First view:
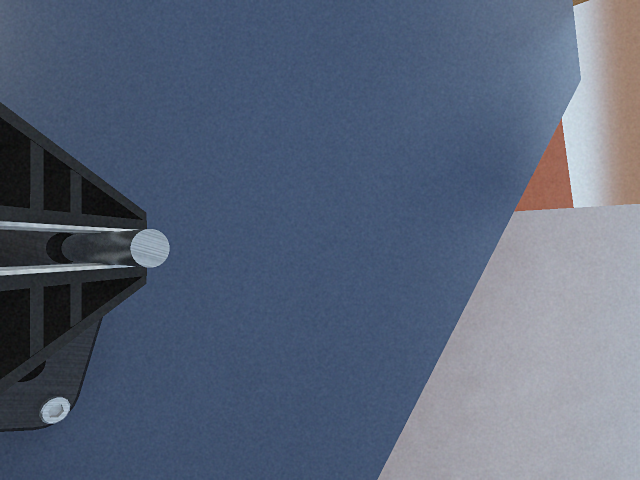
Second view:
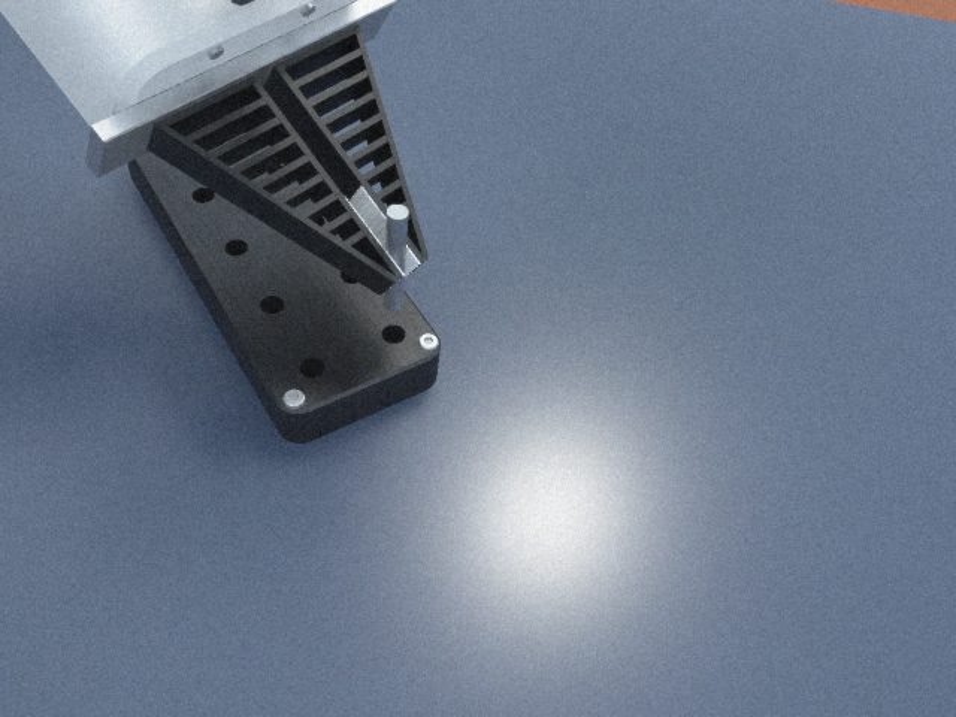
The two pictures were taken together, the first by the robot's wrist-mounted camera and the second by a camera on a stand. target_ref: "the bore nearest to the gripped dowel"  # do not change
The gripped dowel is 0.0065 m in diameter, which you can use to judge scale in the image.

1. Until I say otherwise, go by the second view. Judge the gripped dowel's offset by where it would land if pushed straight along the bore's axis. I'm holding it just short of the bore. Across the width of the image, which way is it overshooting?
To the left.

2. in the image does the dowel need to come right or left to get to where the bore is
right

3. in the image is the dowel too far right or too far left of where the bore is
too far left

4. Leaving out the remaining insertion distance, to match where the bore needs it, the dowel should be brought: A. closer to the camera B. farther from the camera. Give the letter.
A

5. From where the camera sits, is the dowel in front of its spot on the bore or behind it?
behind

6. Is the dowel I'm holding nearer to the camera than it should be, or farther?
It's farther than it should be.
